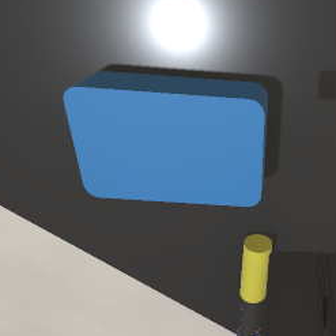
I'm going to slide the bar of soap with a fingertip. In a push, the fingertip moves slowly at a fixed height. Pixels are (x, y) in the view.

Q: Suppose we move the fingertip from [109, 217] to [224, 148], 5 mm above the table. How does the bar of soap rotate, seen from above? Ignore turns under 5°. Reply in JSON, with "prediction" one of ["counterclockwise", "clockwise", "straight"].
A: {"prediction": "counterclockwise"}
